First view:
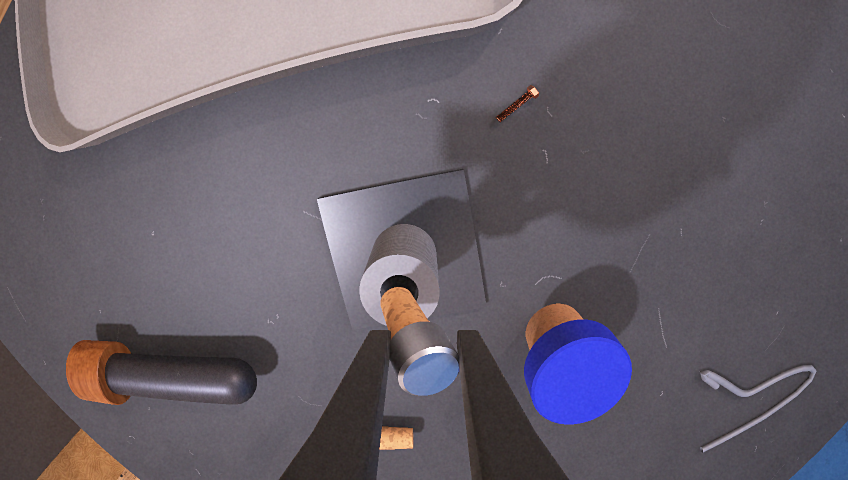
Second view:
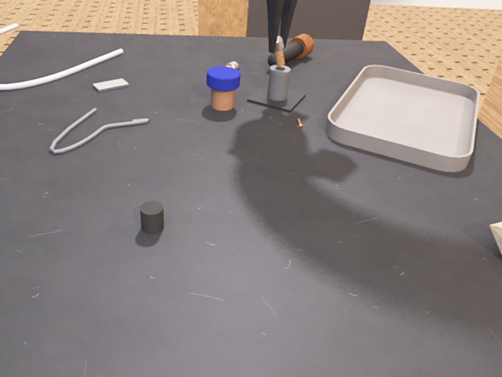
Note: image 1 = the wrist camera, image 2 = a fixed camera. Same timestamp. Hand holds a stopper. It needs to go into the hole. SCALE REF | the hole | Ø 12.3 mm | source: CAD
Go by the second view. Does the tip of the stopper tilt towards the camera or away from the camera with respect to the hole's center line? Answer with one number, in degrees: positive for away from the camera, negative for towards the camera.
+11
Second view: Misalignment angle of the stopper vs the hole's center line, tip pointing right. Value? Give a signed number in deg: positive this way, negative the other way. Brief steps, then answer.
Tip at (280,64)
20 mm back along its center line: (277,49)
If it were straight, that would be at (282,48)
The difference has a component of 4.8 px left
At about 0.82 px/mm, that's 4.8 / 0.82 = 5.9 mm
Its rear end leans asin(5.9 / 20) = 17° that way, so its tip points right
So: +17
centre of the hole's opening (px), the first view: (399,292)
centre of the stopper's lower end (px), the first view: (396,301)
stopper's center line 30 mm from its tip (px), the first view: (426,364)
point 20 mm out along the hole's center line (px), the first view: (395,321)
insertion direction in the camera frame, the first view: [0.00, -0.29, 0.96]
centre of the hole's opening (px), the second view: (280,68)
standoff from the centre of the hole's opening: 5.3 mm
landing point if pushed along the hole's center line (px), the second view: (280,68)
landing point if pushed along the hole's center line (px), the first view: (397,294)
